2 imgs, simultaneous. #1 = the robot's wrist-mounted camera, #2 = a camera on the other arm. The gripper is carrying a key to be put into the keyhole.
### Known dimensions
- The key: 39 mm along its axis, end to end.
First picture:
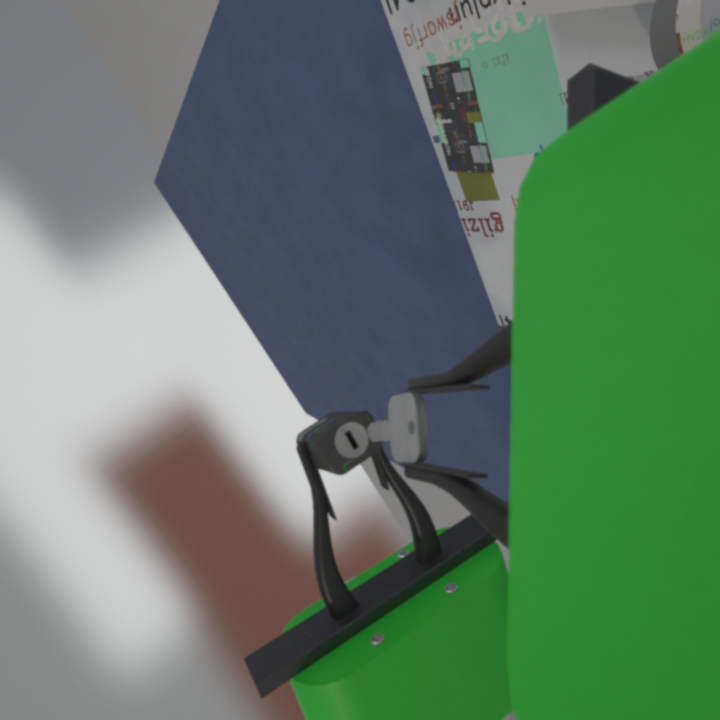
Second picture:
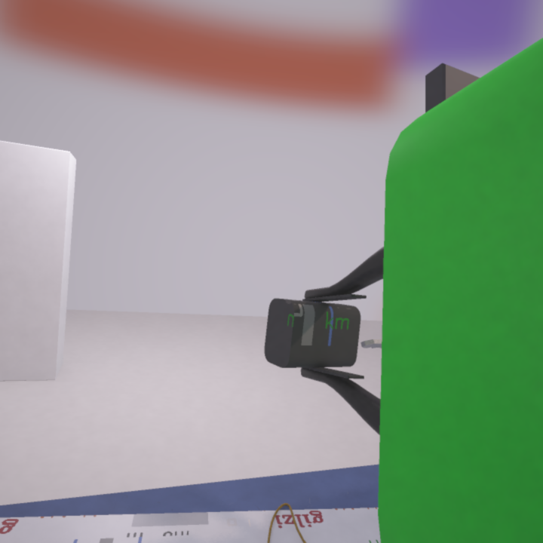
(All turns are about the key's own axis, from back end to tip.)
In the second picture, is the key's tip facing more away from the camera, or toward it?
toward

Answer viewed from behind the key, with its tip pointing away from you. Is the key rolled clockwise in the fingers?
no
